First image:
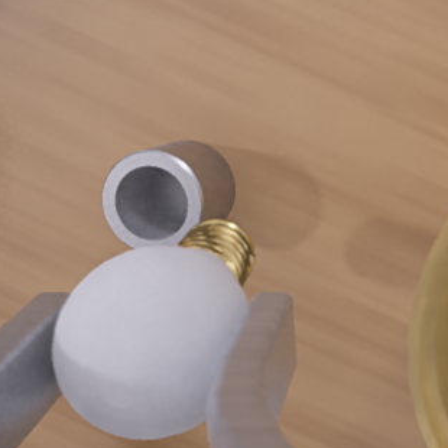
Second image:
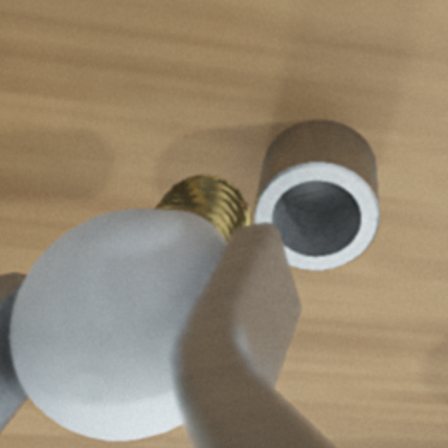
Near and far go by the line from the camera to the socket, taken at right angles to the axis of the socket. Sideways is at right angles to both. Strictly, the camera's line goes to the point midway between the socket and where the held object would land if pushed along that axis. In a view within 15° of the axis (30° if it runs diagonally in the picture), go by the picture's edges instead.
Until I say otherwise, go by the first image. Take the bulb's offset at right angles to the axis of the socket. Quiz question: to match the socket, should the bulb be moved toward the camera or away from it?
Away from it
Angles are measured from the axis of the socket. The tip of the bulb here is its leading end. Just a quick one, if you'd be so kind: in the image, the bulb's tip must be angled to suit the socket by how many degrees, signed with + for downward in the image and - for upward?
+10°
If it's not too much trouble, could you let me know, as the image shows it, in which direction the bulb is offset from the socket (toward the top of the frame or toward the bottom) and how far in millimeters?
Toward the bottom of the frame, 12.2 mm
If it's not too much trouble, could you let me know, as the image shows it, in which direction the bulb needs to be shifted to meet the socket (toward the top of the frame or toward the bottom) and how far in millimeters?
Toward the top of the frame, 12.2 mm
